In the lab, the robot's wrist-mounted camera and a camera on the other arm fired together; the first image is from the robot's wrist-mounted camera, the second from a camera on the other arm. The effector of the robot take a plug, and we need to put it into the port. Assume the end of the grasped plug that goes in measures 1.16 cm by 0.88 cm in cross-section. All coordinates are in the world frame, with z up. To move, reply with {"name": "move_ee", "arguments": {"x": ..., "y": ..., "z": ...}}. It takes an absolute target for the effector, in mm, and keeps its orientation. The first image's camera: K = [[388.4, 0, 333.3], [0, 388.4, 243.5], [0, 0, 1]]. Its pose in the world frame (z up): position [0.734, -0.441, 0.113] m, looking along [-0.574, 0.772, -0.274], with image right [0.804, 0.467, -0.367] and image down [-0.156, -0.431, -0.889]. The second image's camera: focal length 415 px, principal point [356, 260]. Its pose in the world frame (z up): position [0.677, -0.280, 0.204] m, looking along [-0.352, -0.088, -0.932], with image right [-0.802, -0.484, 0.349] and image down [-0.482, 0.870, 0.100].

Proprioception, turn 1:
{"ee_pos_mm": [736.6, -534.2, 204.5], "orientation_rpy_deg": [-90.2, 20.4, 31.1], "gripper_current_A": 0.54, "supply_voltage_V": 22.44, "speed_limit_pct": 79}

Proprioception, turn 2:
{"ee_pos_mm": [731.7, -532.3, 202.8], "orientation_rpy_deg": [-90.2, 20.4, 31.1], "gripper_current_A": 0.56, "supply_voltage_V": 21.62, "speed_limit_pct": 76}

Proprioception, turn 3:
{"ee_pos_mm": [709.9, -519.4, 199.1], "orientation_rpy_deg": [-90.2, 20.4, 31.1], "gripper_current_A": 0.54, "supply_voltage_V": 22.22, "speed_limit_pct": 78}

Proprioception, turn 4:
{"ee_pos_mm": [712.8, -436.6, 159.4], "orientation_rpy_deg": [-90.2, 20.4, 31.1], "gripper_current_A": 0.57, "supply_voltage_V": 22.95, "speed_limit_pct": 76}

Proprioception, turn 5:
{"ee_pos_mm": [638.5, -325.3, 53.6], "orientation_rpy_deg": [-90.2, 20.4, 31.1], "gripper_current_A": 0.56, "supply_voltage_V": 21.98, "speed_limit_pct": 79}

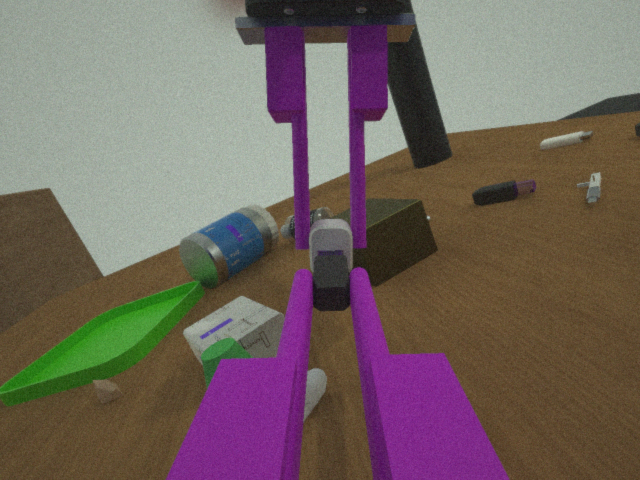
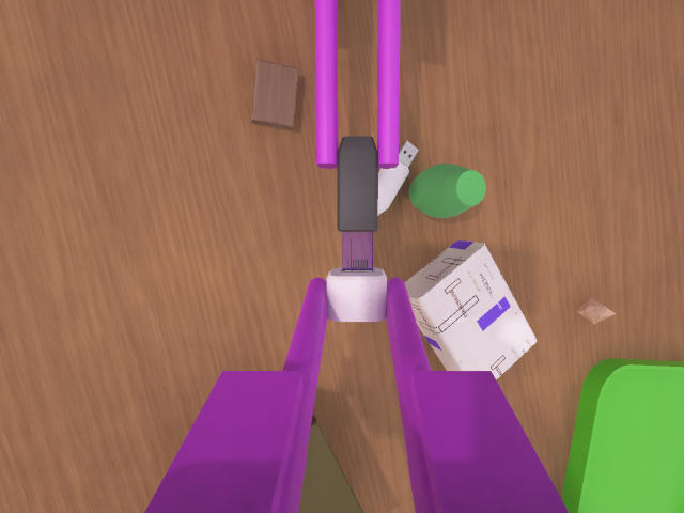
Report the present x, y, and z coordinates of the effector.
[638.5, -325.3, 53.6]
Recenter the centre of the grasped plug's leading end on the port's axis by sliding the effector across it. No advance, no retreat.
{"name": "move_ee", "arguments": {"x": 638.5, "y": -325.3, "z": 53.6}}
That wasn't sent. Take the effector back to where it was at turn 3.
{"name": "move_ee", "arguments": {"x": 709.9, "y": -519.4, "z": 199.1}}
